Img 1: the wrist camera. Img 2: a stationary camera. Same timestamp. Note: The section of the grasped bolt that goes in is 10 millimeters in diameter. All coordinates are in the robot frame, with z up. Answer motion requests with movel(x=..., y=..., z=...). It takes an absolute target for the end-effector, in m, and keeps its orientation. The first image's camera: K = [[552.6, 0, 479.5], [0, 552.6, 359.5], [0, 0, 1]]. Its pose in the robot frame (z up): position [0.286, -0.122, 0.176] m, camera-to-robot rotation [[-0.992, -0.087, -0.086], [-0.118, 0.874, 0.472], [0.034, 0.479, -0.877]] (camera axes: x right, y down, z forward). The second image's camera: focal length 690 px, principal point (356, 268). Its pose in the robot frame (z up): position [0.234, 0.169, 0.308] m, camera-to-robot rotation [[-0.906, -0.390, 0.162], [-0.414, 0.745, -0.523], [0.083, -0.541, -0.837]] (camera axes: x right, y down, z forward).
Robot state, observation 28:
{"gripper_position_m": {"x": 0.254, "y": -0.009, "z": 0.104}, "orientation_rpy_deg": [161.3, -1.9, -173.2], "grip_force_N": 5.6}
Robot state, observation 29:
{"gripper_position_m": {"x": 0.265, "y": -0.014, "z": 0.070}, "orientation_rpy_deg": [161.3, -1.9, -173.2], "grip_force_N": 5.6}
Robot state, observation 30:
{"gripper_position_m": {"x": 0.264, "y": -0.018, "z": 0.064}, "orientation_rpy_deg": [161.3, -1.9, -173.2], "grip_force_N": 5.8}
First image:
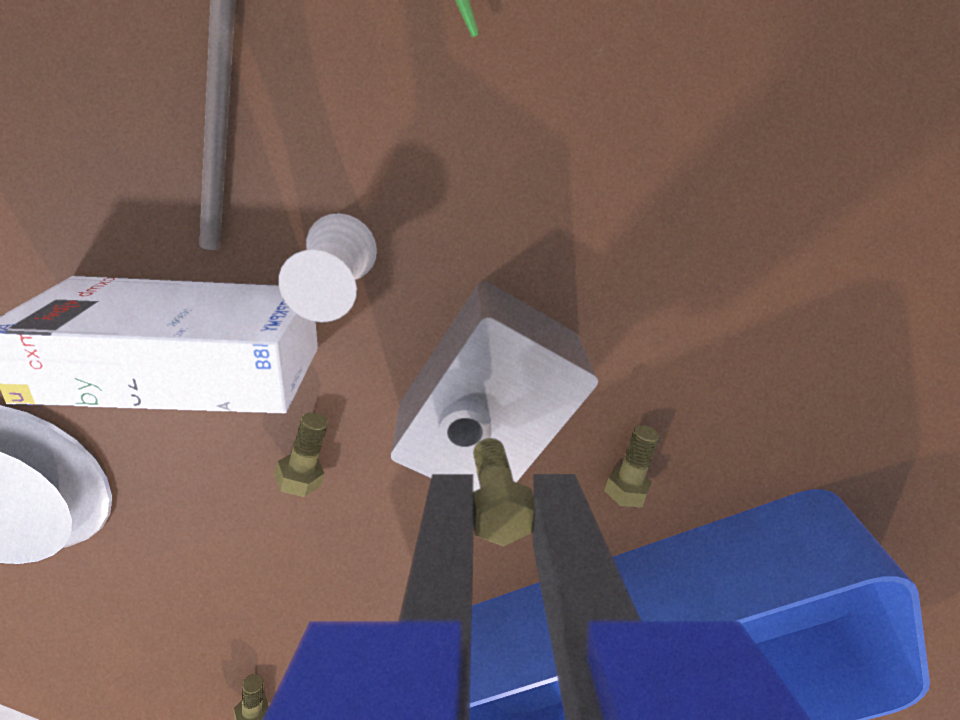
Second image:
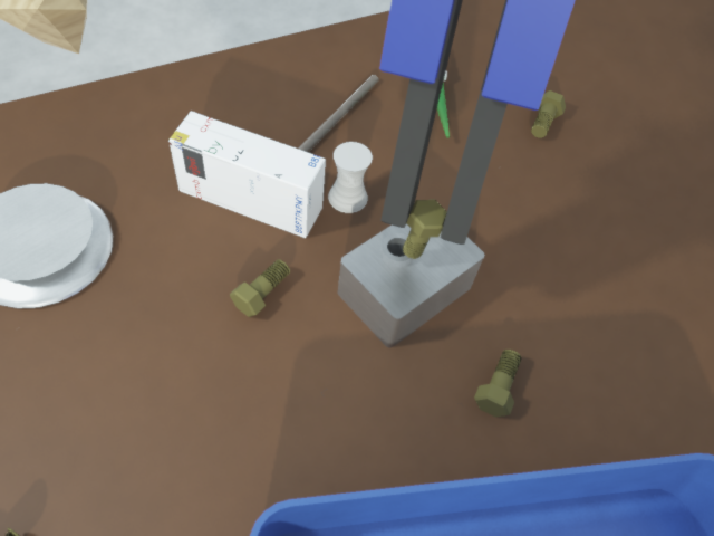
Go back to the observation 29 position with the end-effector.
movel(x=0.265, y=-0.014, z=0.070)
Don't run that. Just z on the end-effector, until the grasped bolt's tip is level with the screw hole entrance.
movel(x=0.264, y=-0.018, z=0.059)
